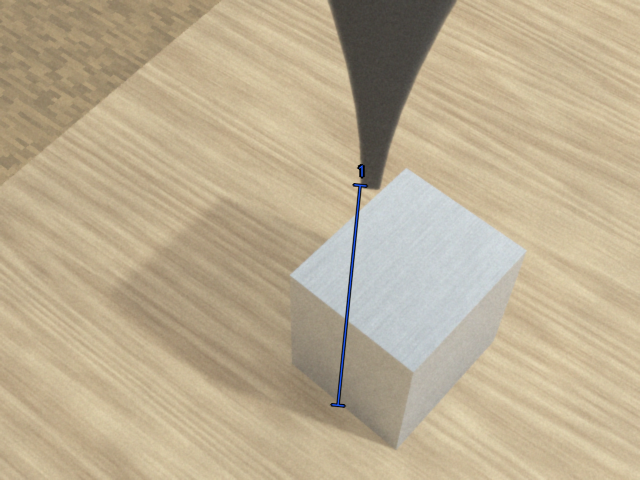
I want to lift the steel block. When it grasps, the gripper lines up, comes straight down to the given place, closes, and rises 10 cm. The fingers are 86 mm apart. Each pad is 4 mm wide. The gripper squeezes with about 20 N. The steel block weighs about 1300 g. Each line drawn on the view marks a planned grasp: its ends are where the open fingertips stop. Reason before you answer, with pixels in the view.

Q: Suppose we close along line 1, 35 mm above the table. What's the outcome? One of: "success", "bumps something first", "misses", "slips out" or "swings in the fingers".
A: Open fingertips: [338, 405] and [360, 185]
Way in: clear.
The fingers overlap it by 26 mm from their tips.
They meet a corner or a slope.
That's too steep for friction to hold.
Answer: slips out
